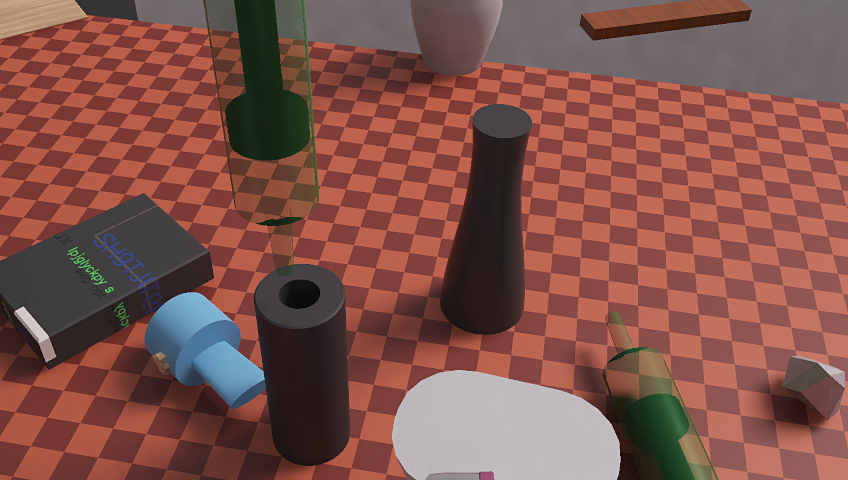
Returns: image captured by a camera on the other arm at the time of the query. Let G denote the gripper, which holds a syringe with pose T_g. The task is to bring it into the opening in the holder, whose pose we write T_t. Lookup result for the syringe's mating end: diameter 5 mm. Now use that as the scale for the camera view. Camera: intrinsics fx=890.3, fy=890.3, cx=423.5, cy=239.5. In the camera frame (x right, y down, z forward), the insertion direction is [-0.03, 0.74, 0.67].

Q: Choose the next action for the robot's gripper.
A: Swing the syringe's tail end 2° closer to the camera, pivoting on its tip. Move the syringe 2.6 mm right. Then push it straight in.
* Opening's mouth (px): (299, 293)
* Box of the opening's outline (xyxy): [278, 279, 320, 308]
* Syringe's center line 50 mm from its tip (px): (260, 54)
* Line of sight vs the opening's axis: 45°
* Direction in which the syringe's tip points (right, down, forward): [-0.02, 0.76, 0.64]
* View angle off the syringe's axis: 48°
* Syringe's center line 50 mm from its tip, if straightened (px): (263, 59)
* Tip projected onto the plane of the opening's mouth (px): (287, 299)
